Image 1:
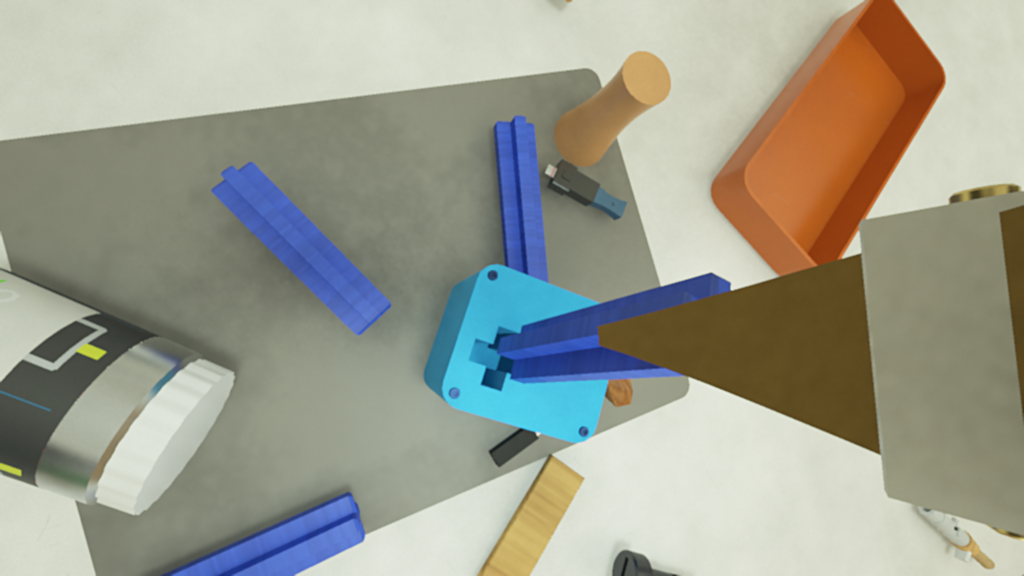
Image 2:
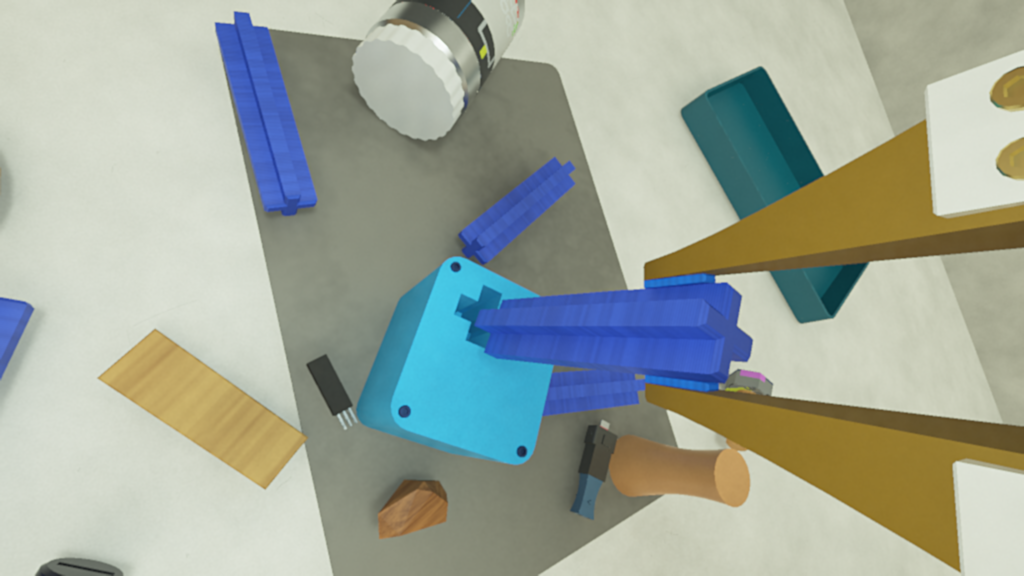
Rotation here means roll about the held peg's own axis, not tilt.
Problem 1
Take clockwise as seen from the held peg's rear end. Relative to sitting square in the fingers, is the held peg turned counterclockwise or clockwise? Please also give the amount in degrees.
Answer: 22 degrees clockwise
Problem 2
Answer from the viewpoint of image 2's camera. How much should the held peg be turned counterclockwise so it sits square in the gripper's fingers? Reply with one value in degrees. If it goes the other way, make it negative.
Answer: 22
